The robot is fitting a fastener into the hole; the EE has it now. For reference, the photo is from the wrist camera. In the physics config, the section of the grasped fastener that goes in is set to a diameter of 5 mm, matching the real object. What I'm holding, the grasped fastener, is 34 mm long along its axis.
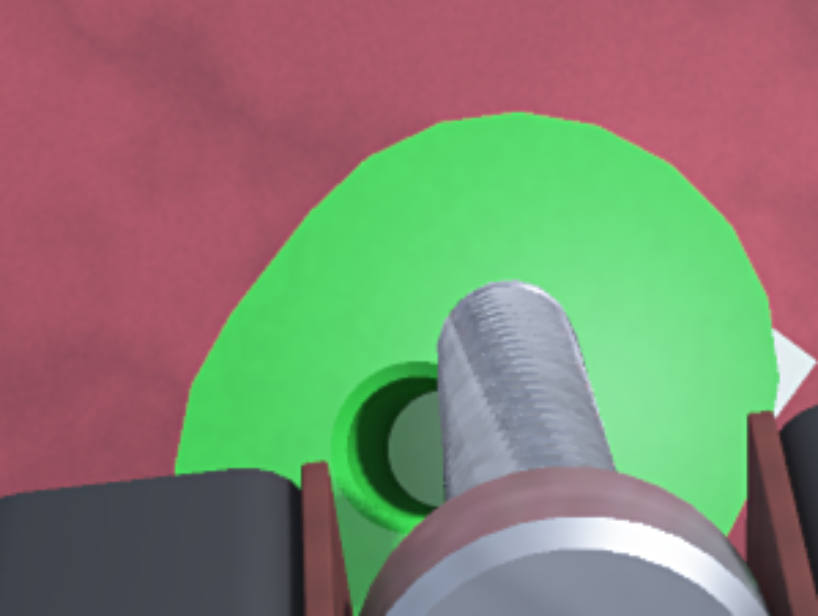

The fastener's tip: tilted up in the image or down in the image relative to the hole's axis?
up
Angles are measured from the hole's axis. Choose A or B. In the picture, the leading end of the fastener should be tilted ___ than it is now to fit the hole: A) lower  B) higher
A
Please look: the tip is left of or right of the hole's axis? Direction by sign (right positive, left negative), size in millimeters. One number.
4
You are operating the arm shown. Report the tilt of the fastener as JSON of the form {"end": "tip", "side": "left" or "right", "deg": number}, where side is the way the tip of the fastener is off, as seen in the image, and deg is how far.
{"end": "tip", "side": "left", "deg": 4}
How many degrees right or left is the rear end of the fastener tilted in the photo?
4° right.
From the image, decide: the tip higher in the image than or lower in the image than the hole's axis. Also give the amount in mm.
3 mm higher
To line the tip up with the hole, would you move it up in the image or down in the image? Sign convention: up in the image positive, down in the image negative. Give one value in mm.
-3
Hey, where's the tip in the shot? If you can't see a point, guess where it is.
(507, 347)
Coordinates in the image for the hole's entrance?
(416, 447)
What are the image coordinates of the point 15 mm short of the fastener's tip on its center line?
(528, 472)
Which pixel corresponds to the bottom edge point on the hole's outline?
(415, 519)
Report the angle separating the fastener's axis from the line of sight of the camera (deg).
14
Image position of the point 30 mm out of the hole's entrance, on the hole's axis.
(339, 445)
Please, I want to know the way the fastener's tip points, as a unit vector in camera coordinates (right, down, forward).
[-0.09, -0.13, 0.99]
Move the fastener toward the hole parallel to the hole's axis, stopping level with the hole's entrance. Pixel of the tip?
(513, 357)
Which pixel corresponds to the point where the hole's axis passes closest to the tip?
(399, 446)
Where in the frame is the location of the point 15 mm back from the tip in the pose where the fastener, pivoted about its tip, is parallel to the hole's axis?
(492, 324)
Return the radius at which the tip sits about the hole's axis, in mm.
5
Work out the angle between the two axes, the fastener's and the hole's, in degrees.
17
